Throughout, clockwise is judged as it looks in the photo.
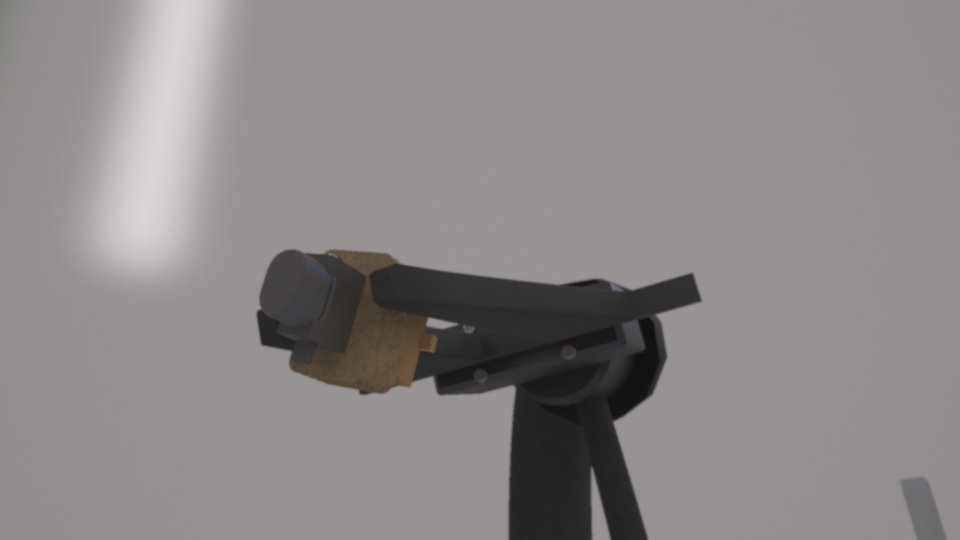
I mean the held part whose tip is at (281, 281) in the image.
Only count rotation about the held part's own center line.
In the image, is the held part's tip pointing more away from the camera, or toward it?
toward
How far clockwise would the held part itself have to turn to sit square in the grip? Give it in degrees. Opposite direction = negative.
-22
